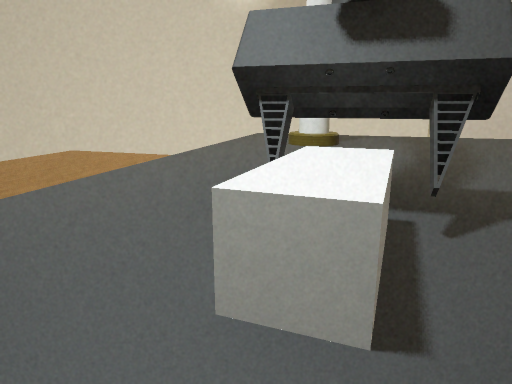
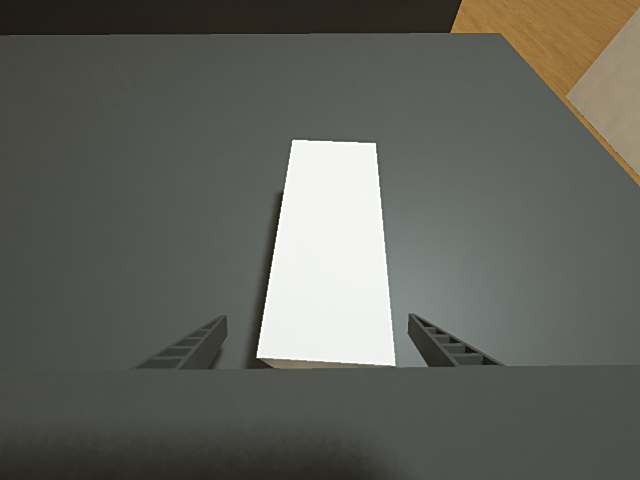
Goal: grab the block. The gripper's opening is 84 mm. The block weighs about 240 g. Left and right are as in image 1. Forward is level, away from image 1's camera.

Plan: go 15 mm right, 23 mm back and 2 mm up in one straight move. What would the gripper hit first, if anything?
The block
